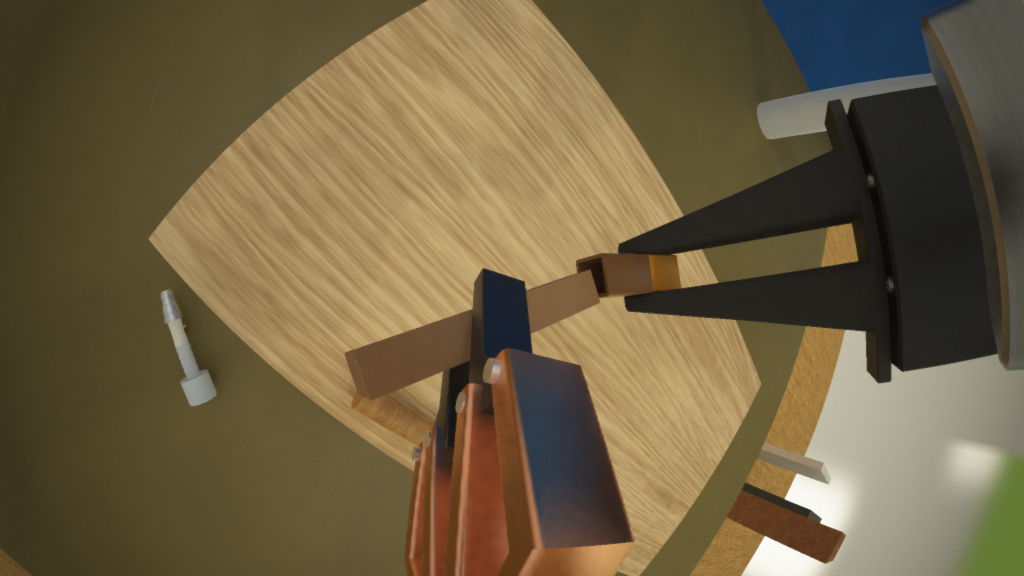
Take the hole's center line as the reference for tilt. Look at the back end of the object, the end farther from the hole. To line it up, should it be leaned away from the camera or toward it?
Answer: Away

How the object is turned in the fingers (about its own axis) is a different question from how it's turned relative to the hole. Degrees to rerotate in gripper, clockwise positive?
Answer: -27°

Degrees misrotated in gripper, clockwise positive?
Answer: +27°

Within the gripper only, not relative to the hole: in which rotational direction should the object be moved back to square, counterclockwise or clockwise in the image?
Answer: Counterclockwise

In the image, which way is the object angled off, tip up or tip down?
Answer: Tip up

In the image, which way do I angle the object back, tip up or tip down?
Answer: Tip down

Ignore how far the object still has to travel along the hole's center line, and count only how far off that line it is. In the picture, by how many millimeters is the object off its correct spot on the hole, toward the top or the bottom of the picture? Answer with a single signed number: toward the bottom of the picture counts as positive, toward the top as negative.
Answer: +3.9 mm

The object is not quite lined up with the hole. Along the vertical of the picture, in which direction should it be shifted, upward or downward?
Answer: Upward

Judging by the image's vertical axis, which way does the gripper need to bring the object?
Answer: Up
